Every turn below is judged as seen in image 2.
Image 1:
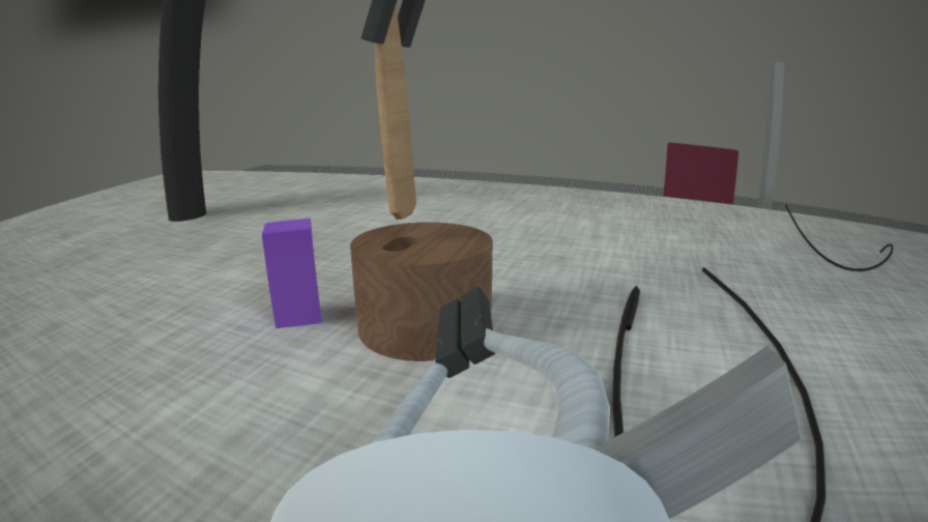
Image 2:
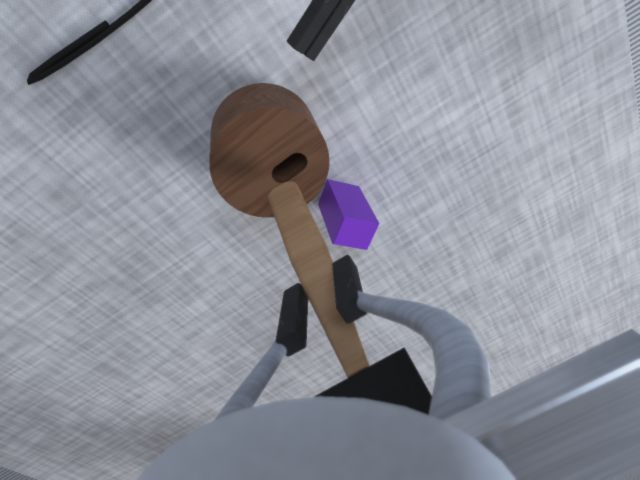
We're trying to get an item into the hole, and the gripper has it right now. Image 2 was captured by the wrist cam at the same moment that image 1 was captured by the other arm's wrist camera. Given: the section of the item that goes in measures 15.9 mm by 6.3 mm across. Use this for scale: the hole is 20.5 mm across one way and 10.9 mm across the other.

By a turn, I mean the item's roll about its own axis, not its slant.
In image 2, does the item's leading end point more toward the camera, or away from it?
away

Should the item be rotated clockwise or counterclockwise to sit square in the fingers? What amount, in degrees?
counterclockwise, 4°
